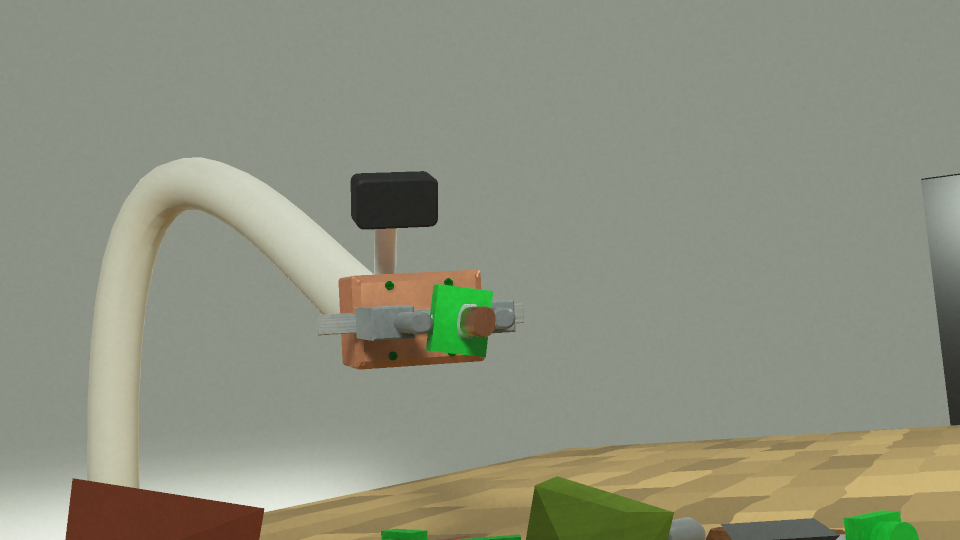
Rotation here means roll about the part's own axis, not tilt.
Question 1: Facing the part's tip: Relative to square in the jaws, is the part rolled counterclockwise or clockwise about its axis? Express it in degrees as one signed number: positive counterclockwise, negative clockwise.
-10

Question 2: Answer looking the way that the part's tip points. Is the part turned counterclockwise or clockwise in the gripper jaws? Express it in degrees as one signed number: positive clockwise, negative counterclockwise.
-10

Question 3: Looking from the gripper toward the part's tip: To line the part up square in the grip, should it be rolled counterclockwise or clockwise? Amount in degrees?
10 deg clockwise
